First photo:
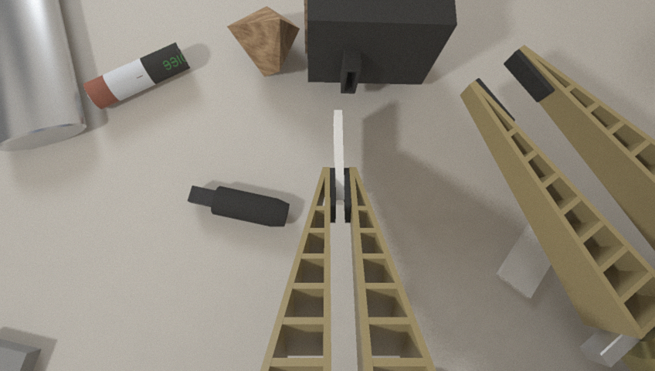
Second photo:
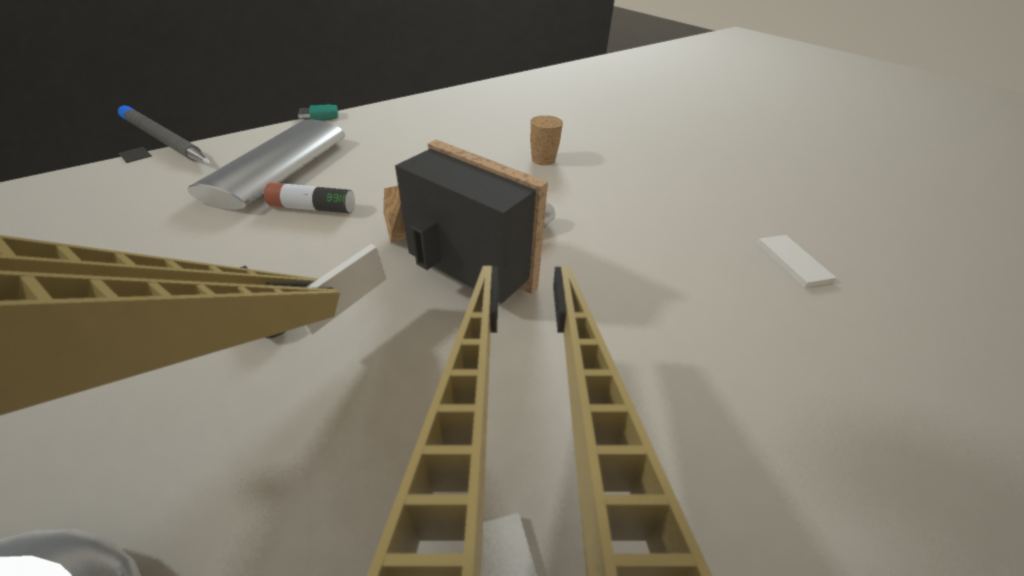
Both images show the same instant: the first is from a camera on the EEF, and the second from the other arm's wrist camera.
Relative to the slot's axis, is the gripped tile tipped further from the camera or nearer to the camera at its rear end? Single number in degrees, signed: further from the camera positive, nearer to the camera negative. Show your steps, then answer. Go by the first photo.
Tip at (337, 117)
30 mm back along its center line: (339, 181)
If it were straight, that would be at (338, 180)
The difference has a component of 0.8 px further from the camera
At about 0.54 px/mm, that's 0.8 / 0.54 = 1.5 mm
Its rear end leans asin(1.5 / 30) = 3° that way, so its tip points nearer to the camera
Answer: 3
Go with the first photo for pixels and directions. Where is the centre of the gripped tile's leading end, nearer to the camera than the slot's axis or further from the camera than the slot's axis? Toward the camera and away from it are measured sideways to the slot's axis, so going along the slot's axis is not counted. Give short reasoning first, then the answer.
The first photo: tip at (337, 117), slot at (350, 83)
The second photo: tip at (379, 261), slot at (418, 249)
Let g be the gap along the axis, d the offset away from the first photo's camera, and s the offset to the right in the first photo
s ≈ -6.1 mm
In the first photo it looks 14.9 mm out along the axis: 0.88 g + 0.48 d + 0.01 s = 14.9
In the second photo it looks -4.8 mm across the axis (down is positive): 0.78 d + 0.63 s = -4.8
Solving: g = 17.7 mm, d = -1.2 mm
Answer: nearer
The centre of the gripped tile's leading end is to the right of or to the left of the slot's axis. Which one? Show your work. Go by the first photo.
Tip at (337, 117), slot at (350, 83)
Gap along the axis ≈ 17.7 mm
Pushed straight in, it lands at (337, 82)
Its miss has a component of 12.9 px to the left
Scale that way ≈ 2.13 px/mm
Offset = 12.9 / 2.13 = 6.1 mm
Answer: left
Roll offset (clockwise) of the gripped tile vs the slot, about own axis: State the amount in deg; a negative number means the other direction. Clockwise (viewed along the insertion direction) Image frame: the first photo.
-3
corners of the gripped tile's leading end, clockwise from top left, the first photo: (334, 109), (342, 109), (340, 123), (333, 124)
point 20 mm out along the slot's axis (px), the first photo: (350, 122)
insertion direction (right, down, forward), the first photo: [0.00, -0.97, 0.23]
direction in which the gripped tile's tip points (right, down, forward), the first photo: [-0.02, -0.98, 0.18]
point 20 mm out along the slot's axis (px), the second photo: (385, 271)
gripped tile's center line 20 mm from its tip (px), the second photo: (342, 288)
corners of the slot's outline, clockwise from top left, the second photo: (413, 230), (419, 233), (424, 266), (418, 263)
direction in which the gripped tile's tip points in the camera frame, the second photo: [0.58, -0.57, 0.58]
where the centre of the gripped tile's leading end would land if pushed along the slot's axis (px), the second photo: (409, 242)
